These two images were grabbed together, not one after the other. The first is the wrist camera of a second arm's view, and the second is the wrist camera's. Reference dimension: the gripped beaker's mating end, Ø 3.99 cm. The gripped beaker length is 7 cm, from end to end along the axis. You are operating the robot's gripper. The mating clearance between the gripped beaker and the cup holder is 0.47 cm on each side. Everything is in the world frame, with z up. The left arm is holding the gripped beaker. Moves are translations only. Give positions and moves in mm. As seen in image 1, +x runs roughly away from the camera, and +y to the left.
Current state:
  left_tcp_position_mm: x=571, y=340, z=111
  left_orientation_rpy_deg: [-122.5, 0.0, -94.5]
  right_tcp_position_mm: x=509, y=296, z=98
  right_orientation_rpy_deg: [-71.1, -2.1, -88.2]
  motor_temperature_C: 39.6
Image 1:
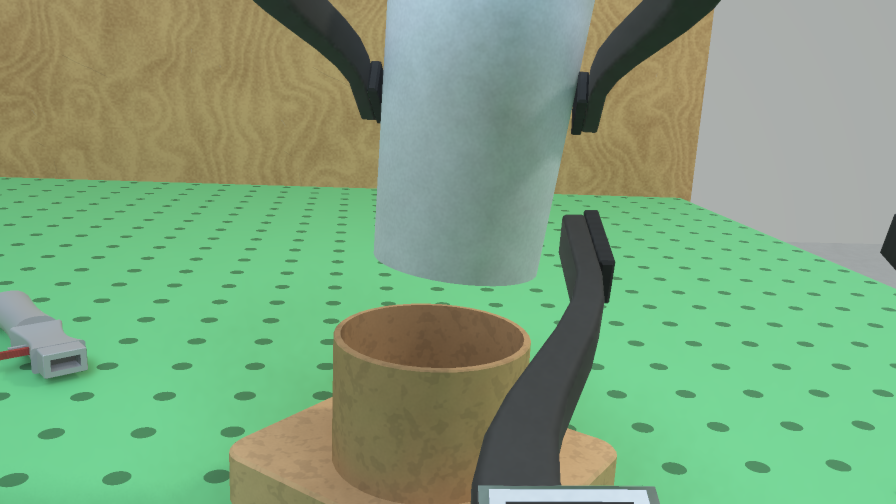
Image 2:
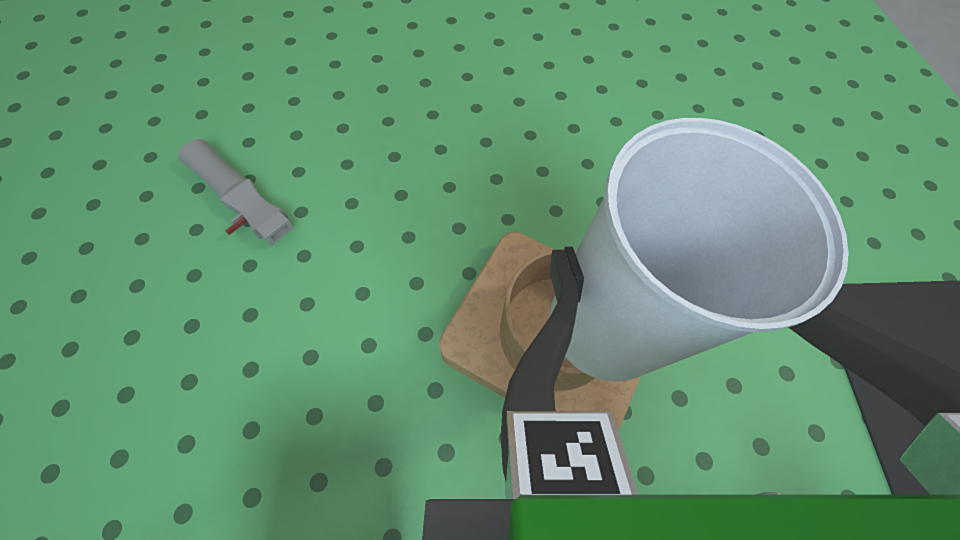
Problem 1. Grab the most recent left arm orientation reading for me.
[-122.5, 0.0, -94.5]
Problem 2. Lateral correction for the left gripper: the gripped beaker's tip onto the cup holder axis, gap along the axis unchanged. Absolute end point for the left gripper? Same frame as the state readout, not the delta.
x=586, y=345, z=111
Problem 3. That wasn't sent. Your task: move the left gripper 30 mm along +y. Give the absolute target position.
x=571, y=370, z=111
